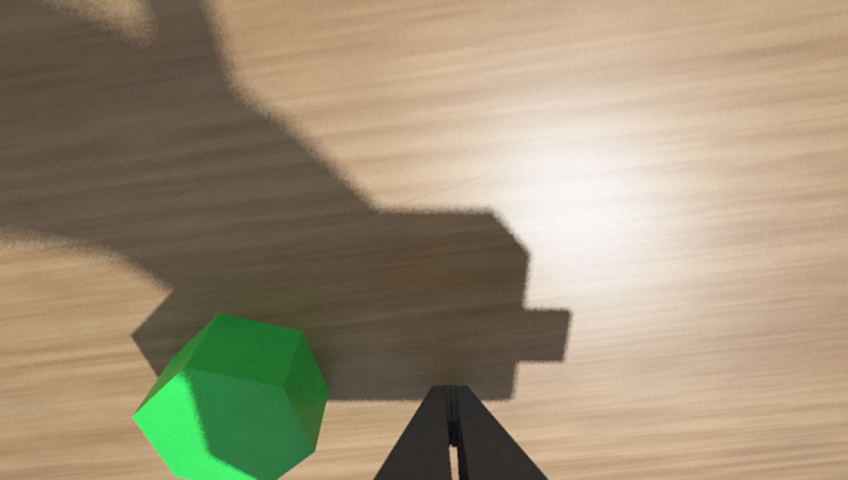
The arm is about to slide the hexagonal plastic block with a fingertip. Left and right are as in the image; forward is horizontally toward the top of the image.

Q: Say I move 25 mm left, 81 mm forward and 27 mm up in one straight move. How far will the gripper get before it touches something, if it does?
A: All the way

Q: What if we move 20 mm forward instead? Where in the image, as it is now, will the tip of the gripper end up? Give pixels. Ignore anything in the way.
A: (450, 348)
